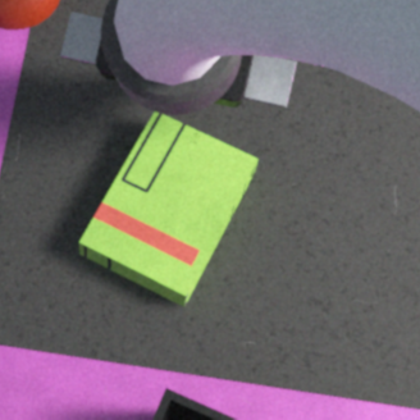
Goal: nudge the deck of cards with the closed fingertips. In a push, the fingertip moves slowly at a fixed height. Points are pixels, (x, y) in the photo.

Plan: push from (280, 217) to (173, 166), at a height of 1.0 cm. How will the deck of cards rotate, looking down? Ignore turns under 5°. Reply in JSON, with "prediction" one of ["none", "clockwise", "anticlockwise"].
{"prediction": "anticlockwise"}
